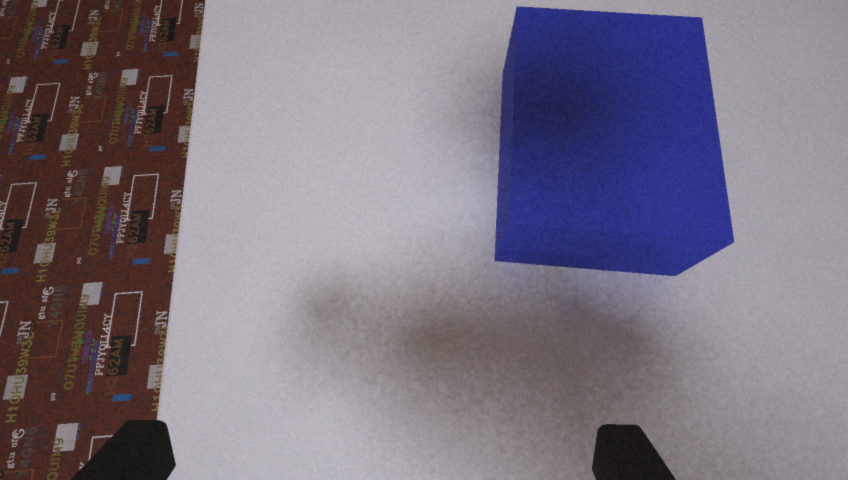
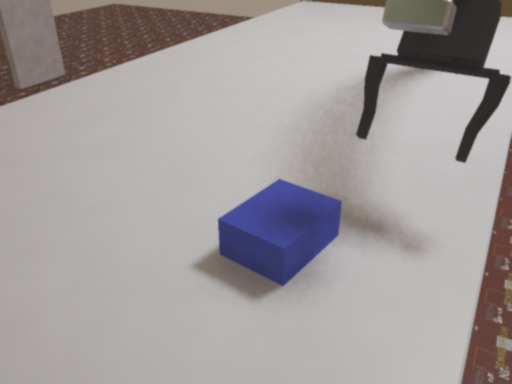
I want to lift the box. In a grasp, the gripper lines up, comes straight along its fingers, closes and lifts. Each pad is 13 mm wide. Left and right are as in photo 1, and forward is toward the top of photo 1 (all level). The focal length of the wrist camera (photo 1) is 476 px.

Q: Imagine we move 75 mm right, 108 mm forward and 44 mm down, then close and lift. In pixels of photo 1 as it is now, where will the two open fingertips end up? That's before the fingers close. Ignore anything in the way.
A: [485, 121] and [722, 121]

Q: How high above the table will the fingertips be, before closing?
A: 33 mm

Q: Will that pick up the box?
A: Yes.

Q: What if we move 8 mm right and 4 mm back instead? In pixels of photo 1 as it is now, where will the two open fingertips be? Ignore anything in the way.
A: [205, 467] and [635, 472]

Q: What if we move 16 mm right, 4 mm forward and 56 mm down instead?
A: [312, 421] and [586, 424]

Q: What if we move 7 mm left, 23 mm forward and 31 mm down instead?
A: [218, 349] and [525, 352]

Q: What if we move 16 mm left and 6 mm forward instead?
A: [101, 412] and [512, 416]
